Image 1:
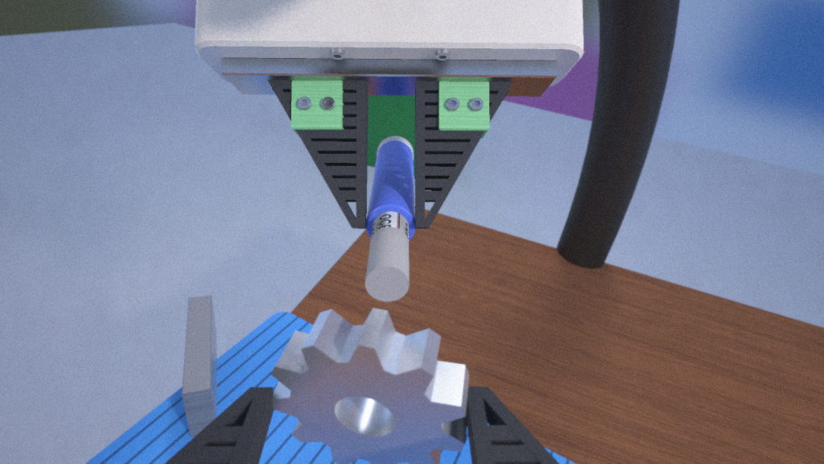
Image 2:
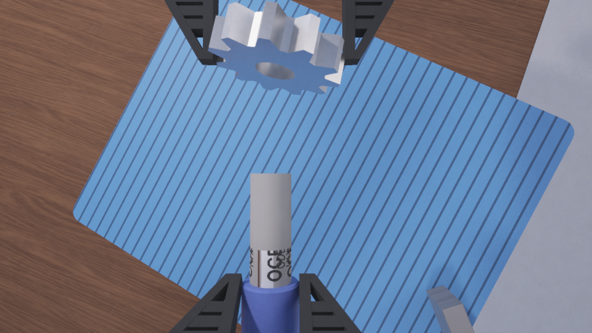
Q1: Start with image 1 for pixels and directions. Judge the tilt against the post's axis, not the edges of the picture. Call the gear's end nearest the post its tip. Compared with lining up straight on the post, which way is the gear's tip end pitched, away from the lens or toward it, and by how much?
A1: Toward the lens, 3°
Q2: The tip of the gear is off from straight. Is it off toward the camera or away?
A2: toward
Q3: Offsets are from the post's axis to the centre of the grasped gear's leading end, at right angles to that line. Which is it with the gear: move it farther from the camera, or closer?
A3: Move it closer to the camera, 1.3 mm.
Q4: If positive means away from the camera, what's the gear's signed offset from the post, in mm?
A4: +1.3 mm
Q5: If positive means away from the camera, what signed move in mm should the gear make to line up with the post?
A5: -1.3 mm
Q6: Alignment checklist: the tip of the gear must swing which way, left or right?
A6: left
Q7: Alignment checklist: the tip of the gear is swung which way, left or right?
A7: right
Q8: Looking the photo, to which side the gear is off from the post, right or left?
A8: Left
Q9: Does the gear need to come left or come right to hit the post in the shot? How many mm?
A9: Right, 1.0 mm
